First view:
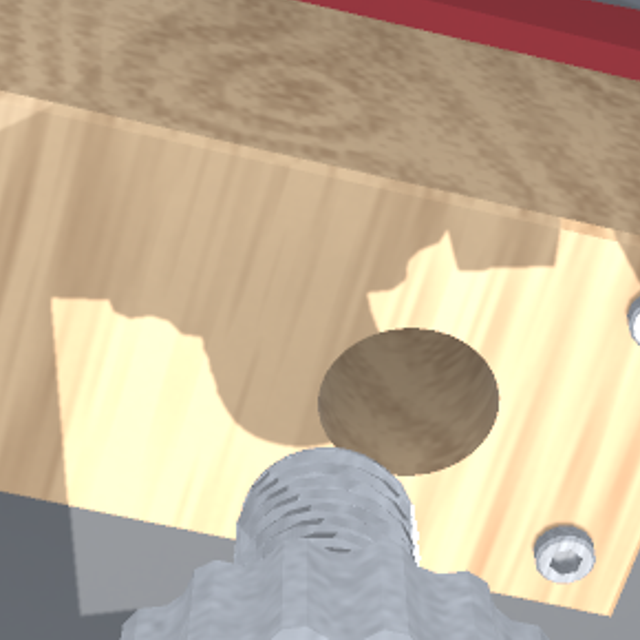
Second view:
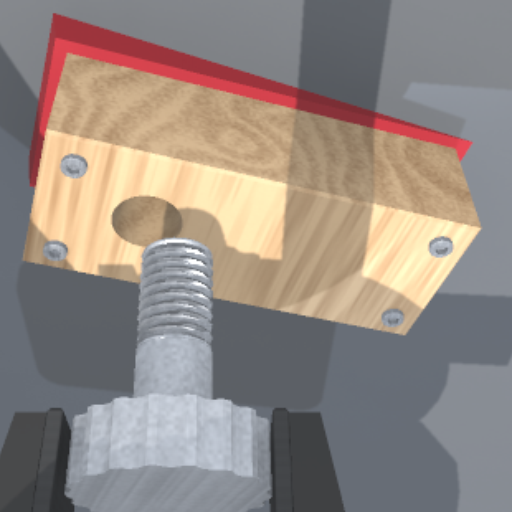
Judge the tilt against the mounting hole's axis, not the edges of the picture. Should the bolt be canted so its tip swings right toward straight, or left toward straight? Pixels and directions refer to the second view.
Right
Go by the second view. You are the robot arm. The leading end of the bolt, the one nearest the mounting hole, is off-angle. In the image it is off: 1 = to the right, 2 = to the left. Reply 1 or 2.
2
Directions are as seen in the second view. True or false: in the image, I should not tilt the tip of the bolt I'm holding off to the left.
True
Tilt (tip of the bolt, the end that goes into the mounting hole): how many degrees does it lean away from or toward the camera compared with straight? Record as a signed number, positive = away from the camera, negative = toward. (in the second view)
-13°
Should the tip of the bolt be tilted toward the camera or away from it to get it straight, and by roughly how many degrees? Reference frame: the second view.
Away from the camera, 13°
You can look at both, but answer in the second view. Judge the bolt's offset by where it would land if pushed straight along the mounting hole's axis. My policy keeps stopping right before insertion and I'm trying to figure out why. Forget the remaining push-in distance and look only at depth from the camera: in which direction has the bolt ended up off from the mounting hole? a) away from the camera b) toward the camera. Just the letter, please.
b
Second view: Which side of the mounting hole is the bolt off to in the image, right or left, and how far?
Right, 5.7 mm
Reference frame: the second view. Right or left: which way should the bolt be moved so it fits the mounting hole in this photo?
left
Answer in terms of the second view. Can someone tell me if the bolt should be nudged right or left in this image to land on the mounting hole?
It should be nudged left.
